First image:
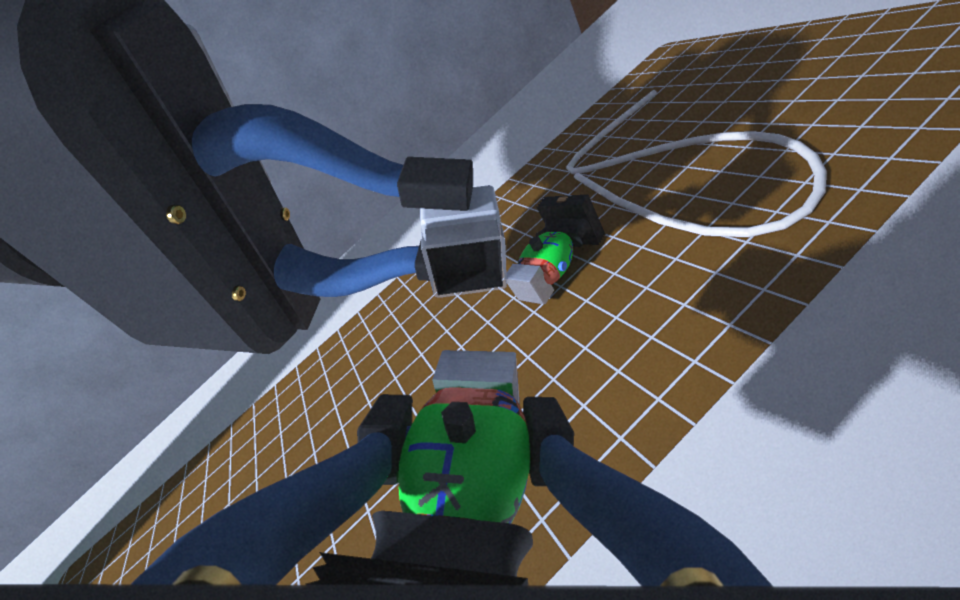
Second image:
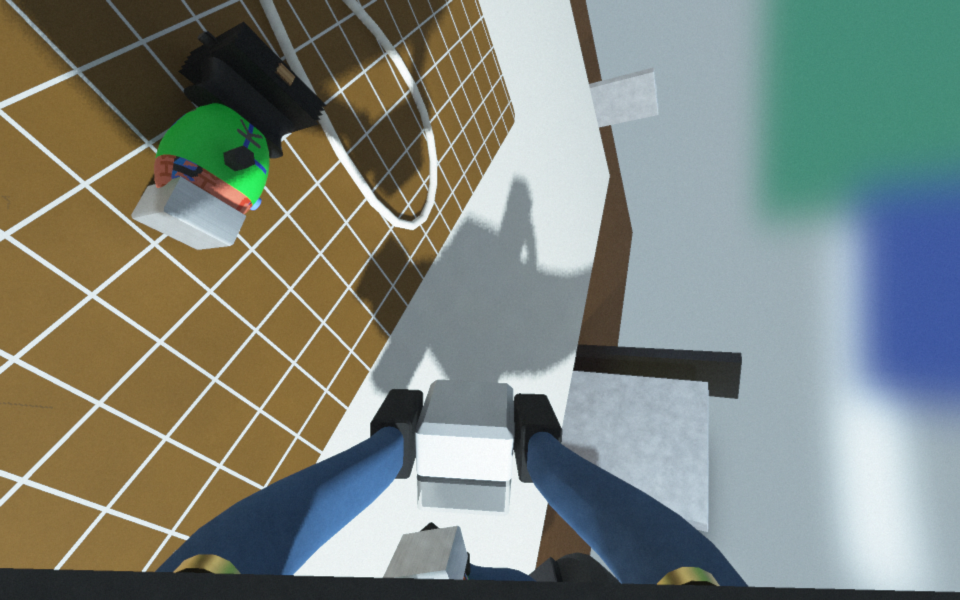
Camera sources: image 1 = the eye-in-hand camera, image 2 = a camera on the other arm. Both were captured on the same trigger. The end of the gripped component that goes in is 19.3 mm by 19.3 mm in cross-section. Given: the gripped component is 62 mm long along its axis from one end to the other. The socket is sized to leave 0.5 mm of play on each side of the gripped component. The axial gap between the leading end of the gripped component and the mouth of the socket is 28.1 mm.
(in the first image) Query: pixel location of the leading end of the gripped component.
(482, 375)
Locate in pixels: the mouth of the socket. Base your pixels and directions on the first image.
(467, 269)
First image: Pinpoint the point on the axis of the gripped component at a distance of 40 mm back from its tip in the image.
(451, 527)
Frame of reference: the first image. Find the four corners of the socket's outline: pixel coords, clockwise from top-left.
(425, 248), (500, 238), (503, 286), (437, 295)
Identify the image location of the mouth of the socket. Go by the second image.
(466, 478)
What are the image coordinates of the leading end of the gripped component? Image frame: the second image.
(422, 550)
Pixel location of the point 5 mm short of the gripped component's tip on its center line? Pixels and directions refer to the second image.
(426, 566)
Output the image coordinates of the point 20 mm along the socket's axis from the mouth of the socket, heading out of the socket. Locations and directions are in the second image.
(465, 534)
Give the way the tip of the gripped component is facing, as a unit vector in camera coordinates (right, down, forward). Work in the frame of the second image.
[-0.24, -0.97, -0.07]
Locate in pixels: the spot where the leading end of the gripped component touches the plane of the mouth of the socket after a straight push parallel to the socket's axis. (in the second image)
(420, 474)
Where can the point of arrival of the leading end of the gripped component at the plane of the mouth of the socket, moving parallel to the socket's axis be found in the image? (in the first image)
(472, 295)
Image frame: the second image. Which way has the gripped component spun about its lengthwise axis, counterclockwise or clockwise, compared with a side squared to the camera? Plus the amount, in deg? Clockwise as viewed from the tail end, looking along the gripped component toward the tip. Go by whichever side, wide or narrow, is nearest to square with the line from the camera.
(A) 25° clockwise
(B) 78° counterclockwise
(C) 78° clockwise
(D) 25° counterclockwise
D
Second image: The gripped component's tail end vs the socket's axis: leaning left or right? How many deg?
right, 14°
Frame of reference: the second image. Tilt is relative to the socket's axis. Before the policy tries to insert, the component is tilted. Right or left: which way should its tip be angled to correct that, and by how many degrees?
Right, 14 degrees
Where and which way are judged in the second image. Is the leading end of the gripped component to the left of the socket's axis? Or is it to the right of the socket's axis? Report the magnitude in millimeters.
left, 12 mm
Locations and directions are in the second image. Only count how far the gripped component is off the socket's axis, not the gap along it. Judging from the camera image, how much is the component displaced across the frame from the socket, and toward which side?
12 mm toward the left
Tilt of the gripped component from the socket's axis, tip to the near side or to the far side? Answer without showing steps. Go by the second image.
far side
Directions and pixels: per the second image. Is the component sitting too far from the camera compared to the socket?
Yes
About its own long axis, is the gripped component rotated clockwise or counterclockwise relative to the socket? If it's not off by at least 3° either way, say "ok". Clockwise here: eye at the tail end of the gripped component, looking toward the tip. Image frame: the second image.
ok
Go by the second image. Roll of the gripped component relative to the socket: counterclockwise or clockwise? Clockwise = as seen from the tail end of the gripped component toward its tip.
counterclockwise
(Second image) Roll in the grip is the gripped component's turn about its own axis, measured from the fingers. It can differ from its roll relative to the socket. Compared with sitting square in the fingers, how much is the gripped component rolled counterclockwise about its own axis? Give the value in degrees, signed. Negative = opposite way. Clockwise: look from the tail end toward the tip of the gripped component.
8
